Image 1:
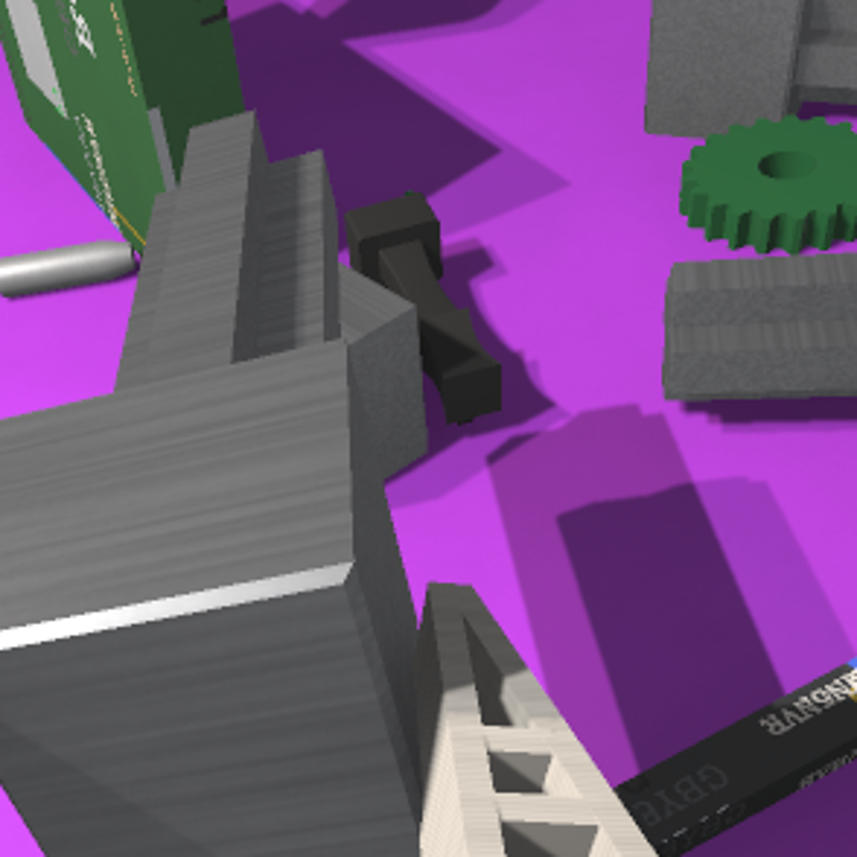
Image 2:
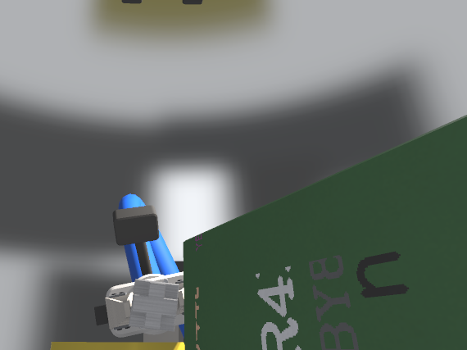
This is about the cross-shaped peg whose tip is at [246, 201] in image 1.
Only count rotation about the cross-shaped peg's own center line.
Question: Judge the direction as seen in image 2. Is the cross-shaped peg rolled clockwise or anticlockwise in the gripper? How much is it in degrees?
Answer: clockwise, 18 degrees
